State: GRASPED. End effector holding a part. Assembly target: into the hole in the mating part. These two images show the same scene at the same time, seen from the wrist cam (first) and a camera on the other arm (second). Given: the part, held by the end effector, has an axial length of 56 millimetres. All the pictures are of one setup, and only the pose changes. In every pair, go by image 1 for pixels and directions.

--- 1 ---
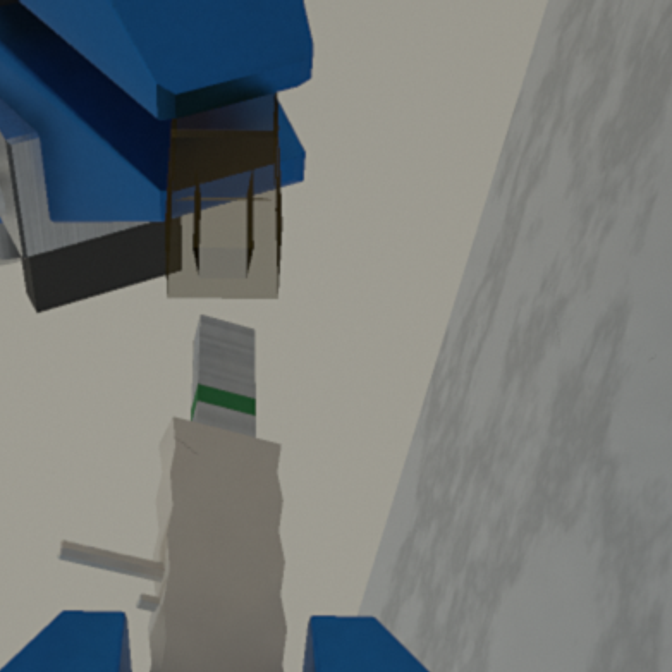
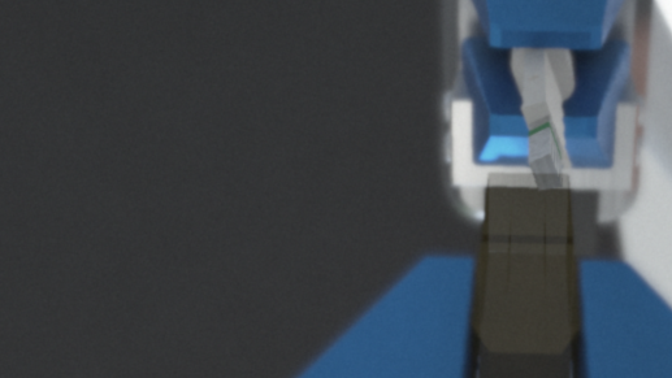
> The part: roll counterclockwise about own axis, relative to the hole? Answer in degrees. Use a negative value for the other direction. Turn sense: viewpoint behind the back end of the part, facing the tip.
-20

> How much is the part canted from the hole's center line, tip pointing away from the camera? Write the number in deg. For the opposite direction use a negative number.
0
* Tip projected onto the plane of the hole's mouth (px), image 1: [222, 246]
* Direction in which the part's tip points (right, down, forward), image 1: [0.04, -0.76, 0.65]

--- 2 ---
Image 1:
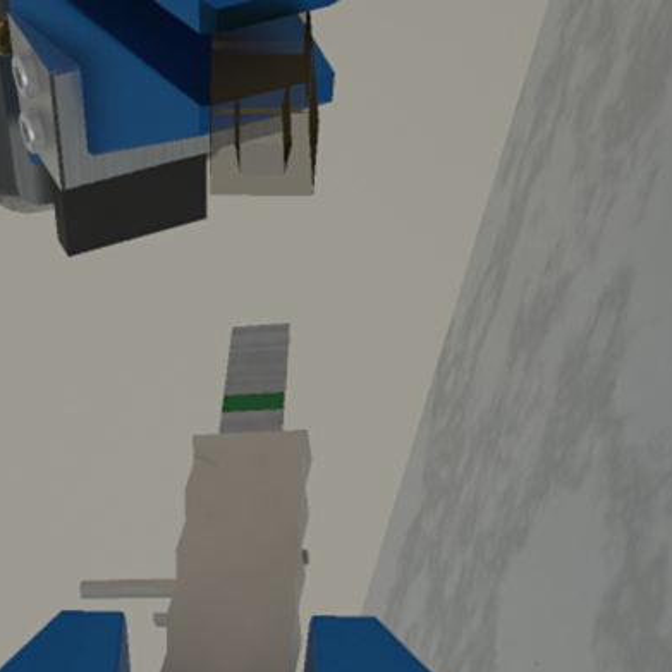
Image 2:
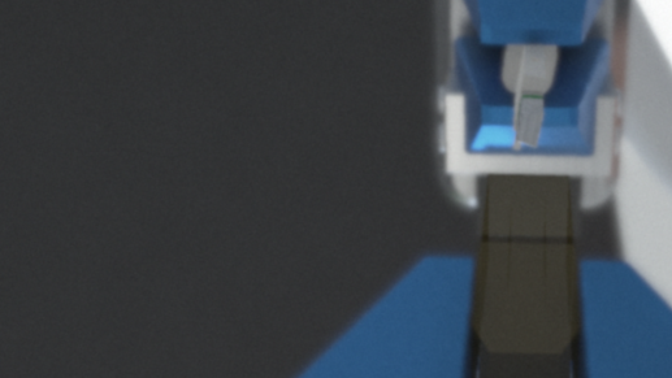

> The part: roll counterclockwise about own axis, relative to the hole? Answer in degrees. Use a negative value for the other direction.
10

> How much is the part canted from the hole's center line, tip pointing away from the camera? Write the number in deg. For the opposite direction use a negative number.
0
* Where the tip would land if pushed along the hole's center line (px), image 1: [259, 159]
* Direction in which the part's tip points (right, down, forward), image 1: [0.13, -0.75, 0.65]

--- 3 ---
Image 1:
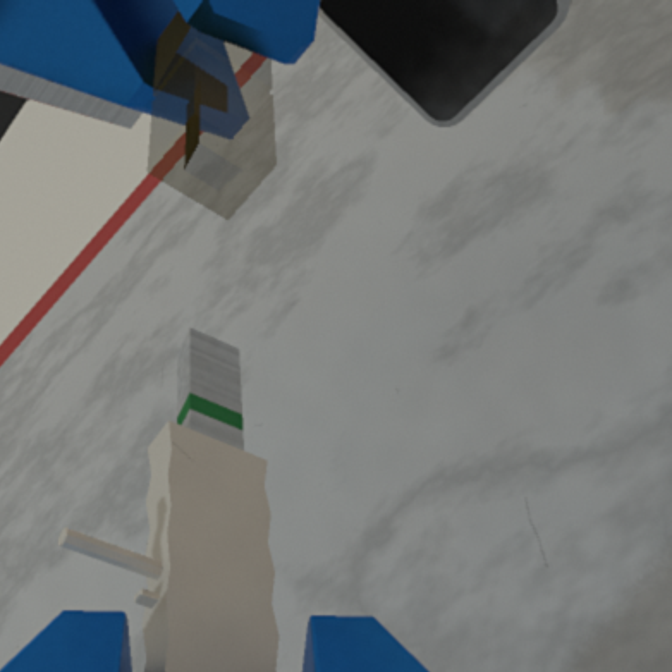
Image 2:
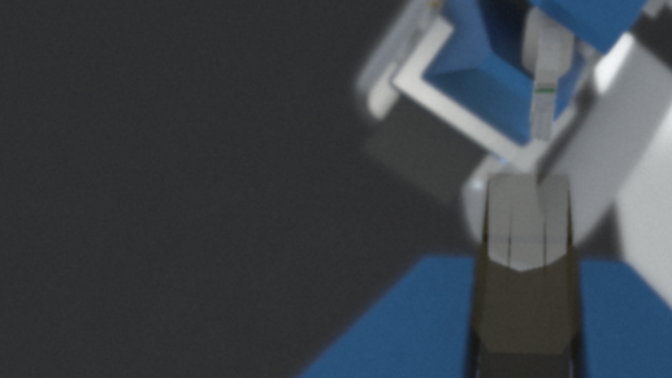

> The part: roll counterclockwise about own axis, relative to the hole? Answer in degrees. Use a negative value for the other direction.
6

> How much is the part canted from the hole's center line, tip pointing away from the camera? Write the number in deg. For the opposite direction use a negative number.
2
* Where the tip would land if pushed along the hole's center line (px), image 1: [209, 149]
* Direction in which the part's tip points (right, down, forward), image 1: [0.02, -0.73, 0.69]

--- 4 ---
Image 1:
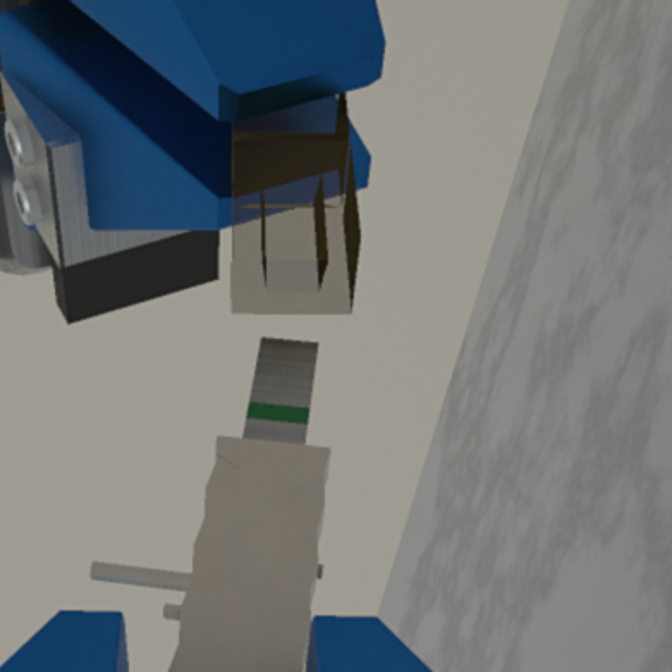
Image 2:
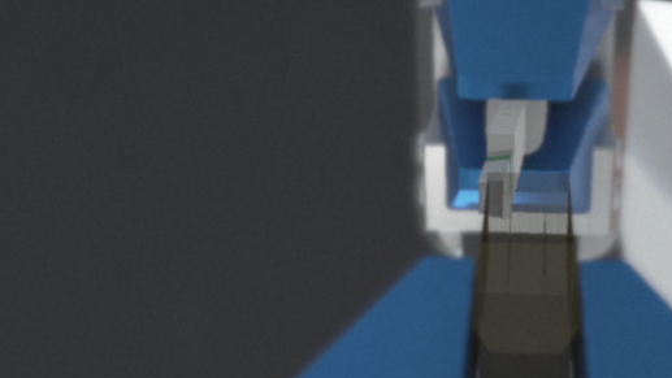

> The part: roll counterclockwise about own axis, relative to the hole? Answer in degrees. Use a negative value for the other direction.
0

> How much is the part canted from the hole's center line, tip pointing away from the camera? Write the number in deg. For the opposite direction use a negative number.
4
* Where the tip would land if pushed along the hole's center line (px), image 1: [287, 314]
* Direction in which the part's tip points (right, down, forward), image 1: [0.18, -0.72, 0.68]
